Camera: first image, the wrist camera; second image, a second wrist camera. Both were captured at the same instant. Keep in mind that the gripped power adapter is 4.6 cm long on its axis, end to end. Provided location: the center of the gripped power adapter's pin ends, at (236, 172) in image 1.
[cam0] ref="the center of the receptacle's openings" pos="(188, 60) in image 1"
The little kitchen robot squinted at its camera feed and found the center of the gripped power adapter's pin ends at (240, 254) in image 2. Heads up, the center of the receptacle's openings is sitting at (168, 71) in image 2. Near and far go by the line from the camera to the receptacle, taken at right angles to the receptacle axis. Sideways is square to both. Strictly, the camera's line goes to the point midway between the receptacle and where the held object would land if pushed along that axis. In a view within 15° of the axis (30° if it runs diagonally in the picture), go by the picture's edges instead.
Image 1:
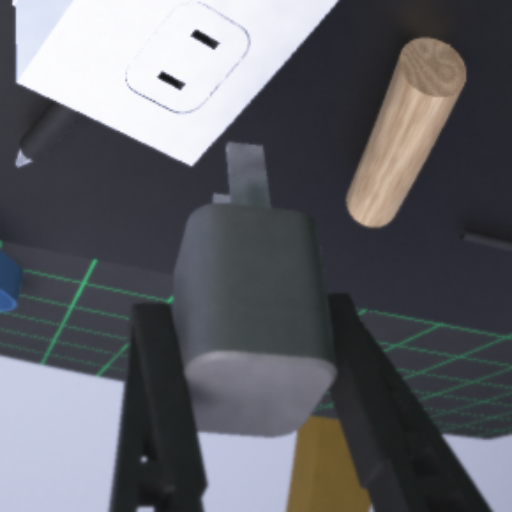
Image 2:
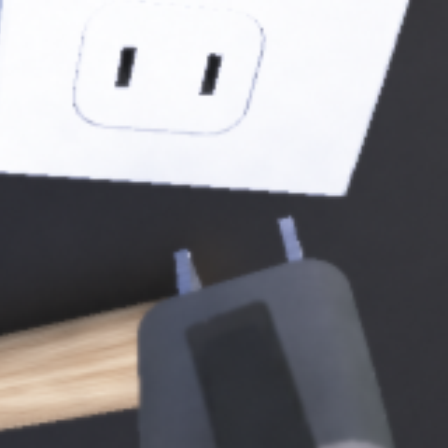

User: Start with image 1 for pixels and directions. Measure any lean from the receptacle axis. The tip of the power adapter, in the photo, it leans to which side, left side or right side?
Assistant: right
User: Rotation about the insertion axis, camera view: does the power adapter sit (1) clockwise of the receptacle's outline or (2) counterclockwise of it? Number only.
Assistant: 2
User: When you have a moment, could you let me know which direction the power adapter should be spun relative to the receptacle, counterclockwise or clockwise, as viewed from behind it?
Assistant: Clockwise
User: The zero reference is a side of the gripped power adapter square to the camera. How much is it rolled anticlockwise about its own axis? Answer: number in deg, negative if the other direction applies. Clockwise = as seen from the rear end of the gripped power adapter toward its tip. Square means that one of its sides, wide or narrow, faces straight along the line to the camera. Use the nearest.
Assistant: -16
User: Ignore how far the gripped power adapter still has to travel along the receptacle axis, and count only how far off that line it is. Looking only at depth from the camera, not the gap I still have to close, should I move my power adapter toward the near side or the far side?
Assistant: Toward the far side.
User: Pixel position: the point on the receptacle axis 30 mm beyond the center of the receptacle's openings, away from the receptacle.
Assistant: (217, 146)
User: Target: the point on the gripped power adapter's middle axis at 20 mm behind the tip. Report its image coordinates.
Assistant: (243, 258)
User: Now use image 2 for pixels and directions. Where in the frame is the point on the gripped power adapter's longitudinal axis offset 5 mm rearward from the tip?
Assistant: (244, 278)
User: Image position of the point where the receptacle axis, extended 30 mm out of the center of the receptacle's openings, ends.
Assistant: (207, 201)
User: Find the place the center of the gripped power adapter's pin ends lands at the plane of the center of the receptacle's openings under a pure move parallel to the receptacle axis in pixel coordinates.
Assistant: (184, 71)
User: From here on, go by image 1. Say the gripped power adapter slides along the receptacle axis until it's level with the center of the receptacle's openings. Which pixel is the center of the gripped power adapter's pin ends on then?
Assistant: (193, 52)
